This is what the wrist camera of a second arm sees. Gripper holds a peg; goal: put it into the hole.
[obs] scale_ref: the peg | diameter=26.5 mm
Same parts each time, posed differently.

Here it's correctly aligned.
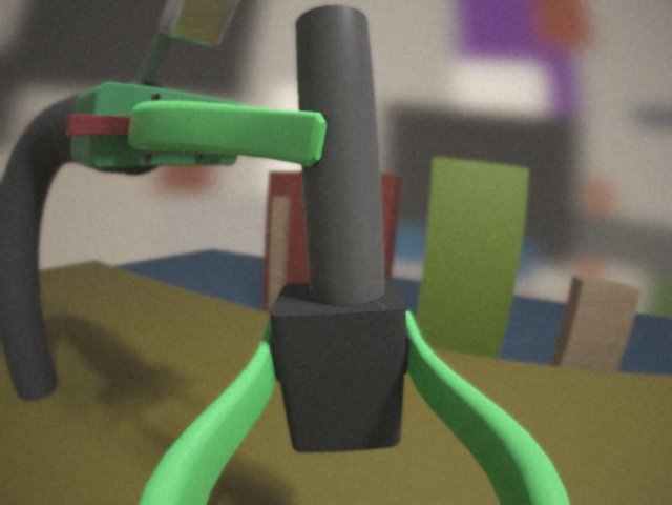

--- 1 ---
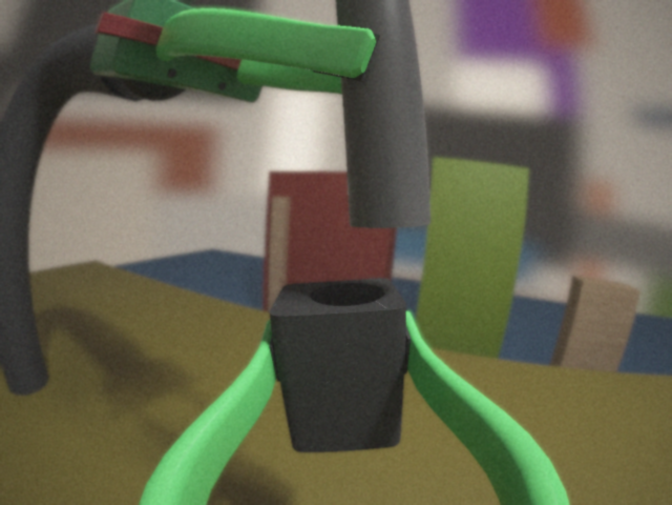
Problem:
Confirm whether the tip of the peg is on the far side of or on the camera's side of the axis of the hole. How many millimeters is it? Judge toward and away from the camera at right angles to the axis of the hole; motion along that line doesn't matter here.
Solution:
Camera's side, 4.1 mm

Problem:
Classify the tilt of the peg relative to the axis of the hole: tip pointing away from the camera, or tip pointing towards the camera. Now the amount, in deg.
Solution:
0.0°

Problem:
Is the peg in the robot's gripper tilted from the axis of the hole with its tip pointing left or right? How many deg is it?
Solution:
0.0°

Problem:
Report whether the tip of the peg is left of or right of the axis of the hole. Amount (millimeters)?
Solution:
Right, 15.4 mm

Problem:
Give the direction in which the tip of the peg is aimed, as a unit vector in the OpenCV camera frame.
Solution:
[0.06, 0.98, 0.21]

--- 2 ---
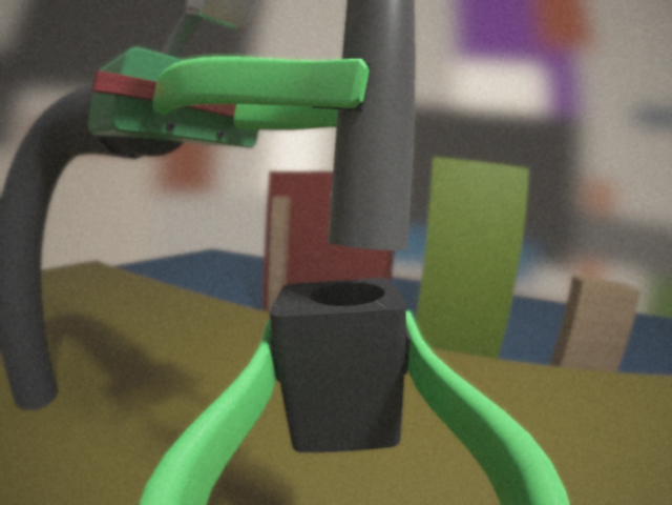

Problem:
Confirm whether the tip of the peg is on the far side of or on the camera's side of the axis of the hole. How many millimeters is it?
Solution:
Camera's side, 2.8 mm

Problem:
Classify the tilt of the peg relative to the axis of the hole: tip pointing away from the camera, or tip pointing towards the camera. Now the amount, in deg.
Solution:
Towards, 4.3°

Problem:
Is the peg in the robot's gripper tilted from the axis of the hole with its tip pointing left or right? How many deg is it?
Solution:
Left, 7.2°

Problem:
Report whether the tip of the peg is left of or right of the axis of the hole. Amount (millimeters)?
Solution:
Right, 7.5 mm

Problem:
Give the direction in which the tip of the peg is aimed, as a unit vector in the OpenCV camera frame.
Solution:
[-0.07, 0.99, 0.14]

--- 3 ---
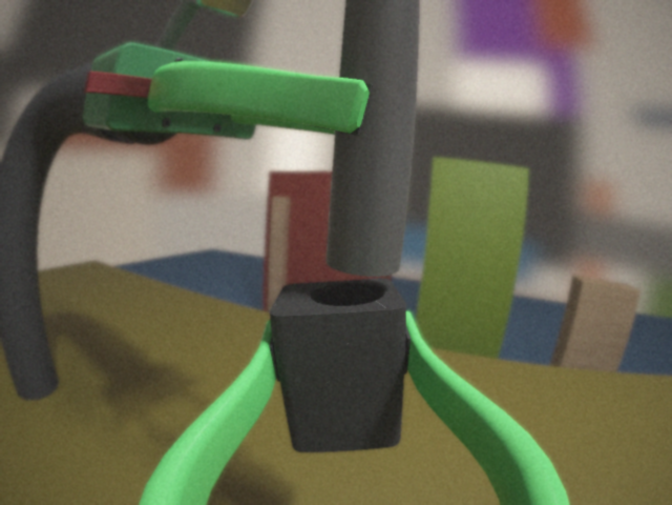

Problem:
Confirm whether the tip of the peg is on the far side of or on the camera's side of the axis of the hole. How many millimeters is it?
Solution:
Far side, 2.3 mm

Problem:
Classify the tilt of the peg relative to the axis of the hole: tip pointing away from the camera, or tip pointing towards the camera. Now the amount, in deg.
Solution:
Away, 4.7°

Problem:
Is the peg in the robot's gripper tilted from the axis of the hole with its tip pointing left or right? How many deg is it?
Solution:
Left, 7.6°

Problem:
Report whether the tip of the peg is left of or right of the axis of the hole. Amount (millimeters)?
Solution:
Right, 6.0 mm

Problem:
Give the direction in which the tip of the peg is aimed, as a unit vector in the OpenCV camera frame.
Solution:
[-0.07, 0.95, 0.29]

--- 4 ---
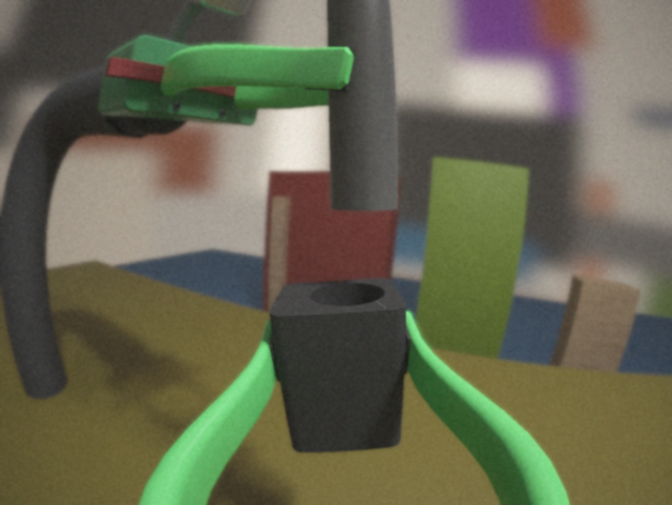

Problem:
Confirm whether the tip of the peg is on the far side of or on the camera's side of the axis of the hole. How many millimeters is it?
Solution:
Far side, 16.3 mm

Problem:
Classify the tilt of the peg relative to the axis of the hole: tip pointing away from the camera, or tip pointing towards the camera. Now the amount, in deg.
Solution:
Away, 2.4°

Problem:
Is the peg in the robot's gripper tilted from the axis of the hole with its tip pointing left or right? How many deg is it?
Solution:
Left, 2.3°

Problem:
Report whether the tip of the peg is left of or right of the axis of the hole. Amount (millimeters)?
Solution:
Right, 7.7 mm

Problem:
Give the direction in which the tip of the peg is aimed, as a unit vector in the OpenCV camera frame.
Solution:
[0.02, 0.97, 0.25]

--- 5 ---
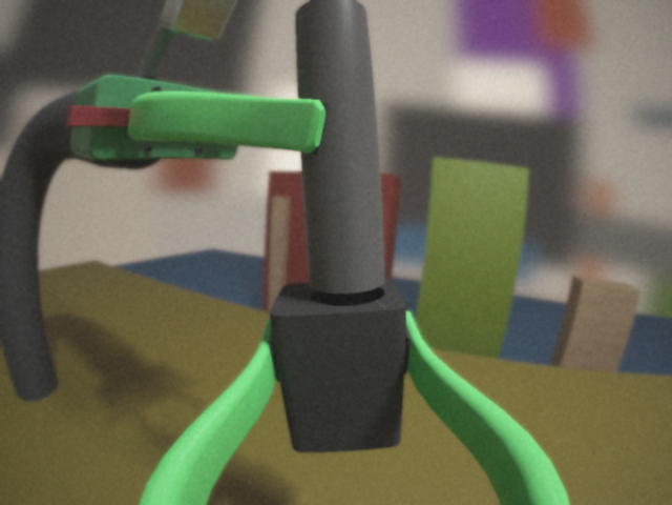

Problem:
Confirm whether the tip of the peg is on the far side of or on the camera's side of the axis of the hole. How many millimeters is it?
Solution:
0.0 mm

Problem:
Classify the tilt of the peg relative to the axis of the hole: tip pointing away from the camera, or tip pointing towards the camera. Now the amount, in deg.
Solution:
0.0°

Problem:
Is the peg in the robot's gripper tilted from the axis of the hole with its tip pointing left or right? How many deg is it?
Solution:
0.0°

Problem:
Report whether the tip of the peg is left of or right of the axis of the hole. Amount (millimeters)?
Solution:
0.0 mm

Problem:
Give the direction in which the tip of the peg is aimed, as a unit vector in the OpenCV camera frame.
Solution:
[0.06, 0.98, 0.21]
